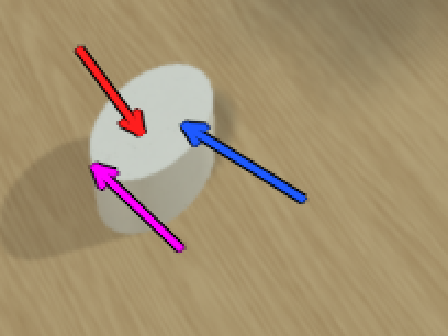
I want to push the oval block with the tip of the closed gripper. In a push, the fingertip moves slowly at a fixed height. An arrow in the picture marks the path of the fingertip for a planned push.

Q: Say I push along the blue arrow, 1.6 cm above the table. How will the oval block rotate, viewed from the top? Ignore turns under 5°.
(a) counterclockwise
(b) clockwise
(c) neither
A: a
